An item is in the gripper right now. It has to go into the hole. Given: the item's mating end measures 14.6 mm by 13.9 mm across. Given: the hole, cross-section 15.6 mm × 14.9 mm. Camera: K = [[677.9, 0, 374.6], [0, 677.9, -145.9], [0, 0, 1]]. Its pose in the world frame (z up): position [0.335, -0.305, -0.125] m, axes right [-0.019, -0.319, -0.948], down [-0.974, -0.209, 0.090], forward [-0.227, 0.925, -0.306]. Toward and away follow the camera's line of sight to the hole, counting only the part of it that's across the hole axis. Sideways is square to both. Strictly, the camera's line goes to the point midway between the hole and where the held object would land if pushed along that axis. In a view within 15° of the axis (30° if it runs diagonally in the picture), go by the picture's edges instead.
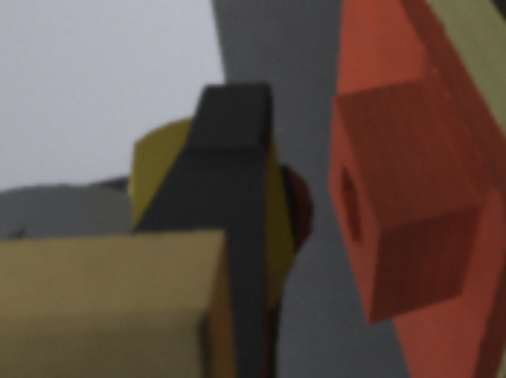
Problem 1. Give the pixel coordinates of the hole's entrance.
(350, 206)

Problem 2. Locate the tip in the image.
(307, 208)

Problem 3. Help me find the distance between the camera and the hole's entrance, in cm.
15.0 cm

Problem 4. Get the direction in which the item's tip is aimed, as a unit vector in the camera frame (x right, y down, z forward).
[0.92, 0.05, 0.38]

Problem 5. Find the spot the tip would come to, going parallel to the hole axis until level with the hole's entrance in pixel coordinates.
(360, 194)

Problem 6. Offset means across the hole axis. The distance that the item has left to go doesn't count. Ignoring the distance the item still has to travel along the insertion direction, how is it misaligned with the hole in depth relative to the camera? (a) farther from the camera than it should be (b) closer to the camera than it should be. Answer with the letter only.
b

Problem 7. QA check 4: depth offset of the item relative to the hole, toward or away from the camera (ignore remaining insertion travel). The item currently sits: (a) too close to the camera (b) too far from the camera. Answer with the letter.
a

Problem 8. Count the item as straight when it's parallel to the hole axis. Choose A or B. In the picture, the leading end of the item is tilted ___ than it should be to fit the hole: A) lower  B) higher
A

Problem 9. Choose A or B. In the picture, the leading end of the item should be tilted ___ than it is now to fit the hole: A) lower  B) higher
B

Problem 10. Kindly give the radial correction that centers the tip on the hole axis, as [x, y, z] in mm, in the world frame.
[-8.3, 7.3, 0.0]

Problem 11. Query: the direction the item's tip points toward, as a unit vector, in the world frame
[-0.15, 0.05, -0.99]

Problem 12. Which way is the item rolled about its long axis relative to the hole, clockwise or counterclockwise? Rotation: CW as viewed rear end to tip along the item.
Clockwise

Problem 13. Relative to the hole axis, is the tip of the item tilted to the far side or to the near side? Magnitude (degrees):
Far side, 8°

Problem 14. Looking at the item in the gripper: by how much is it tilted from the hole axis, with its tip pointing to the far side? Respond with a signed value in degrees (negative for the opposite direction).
+8
